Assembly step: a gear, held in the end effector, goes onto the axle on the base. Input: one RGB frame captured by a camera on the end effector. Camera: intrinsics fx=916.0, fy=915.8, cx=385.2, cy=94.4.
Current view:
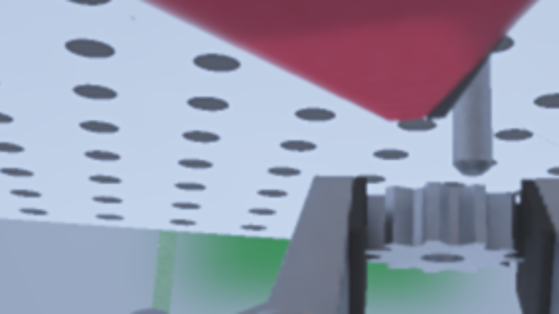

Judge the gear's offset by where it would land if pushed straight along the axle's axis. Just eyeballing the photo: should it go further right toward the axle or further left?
It should go further right.
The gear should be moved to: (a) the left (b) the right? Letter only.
b
